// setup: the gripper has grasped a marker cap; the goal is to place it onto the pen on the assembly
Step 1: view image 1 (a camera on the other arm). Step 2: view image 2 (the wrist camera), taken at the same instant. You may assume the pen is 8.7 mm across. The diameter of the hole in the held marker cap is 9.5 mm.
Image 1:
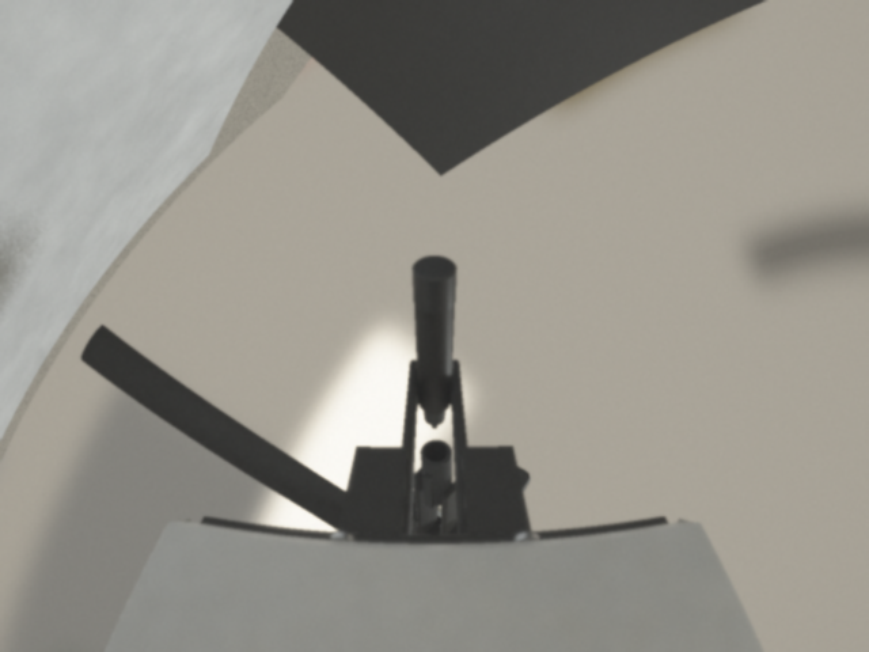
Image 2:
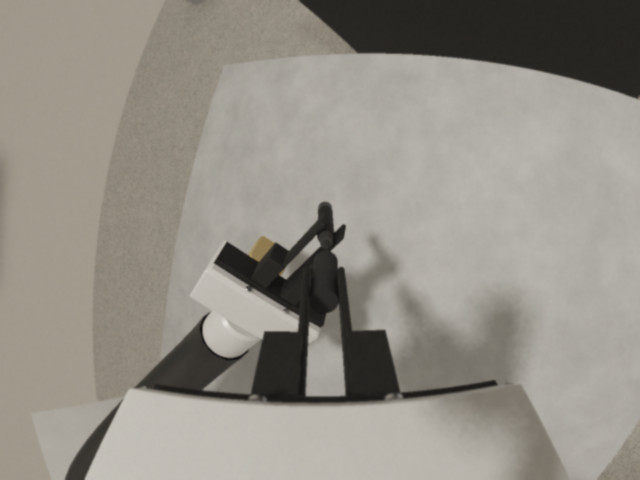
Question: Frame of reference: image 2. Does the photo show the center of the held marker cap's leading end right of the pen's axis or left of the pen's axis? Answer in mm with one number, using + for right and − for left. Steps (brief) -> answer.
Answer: Leading end at [325, 261], pen at [326, 246]
Gap along the axis ≈ 18.1 mm
Pushed straight on, it lands at [325, 246]
Its miss has a component of 0.7 px left
Scale that way ≈ 1.7 px/mm
Offset = 0.7 / 1.7 = 0.4 mm
Answer: -0.4
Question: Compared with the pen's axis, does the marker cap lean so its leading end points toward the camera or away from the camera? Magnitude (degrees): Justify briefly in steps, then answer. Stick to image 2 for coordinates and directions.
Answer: If it were straight, the marker cap would be seen about 29° from end-on
It's seen about 29° from end-on
Its rear end leans 29 - 29 = 0°
Answer: 0°
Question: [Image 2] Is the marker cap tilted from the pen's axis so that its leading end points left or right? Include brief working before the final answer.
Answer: Leading end at [325, 261]
30 mm back along its center line: [324, 292]
If it were straight, that would be at [326, 292]
The difference has a component of 2.4 px left
At about 2.19 px/mm, that's 2.4 / 2.19 = 1.1 mm
Its rear end leans asin(1.1 / 30) = 2° that way, so its leading end points right
Answer: right
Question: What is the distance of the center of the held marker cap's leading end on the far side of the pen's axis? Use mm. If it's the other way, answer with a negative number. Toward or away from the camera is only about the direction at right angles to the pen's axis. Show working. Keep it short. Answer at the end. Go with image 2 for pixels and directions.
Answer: Image 2: leading end at [325, 261], pen at [326, 246]
Image 1: leading end at [435, 451], pen at [434, 426]
Let g be the gap along the axis, d the offset away from image 2's camera, and s the offset to the right in image 2
s ≈ -0.4 mm
In image 2 it looks 7.6 mm out along the axis: 0.44 g + 0.9 d = 7.6
In image 1 it looks 0.6 mm across the axis (right is positive): -0.63 d - 0.78 s = 0.6
Solving: g = 18.2 mm, d = -0.5 mm
Answer: -0.5
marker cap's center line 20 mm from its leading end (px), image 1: [437, 476]
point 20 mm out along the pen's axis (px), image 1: [434, 454]
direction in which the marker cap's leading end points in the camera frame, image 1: [-0.03, -0.76, -0.65]
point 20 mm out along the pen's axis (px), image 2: [326, 263]
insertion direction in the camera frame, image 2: [0.00, -0.42, 0.91]
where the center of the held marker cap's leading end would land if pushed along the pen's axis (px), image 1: [436, 426]
